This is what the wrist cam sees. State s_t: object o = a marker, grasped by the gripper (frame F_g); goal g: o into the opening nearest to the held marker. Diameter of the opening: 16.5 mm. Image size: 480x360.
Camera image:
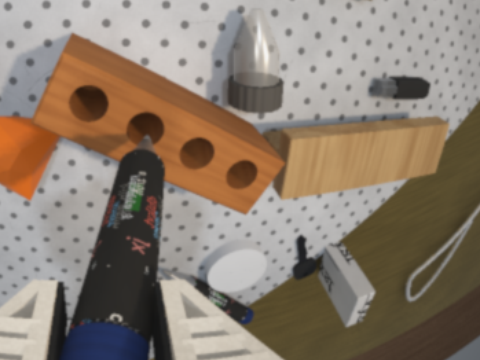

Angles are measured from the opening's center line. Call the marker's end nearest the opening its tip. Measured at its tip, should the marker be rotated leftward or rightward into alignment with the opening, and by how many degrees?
Leftward, 9°
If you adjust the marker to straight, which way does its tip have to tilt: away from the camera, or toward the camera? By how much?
Toward the camera, 4 degrees
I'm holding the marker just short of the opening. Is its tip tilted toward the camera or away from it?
Away from the camera.
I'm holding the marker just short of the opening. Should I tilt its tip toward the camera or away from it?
Toward the camera.
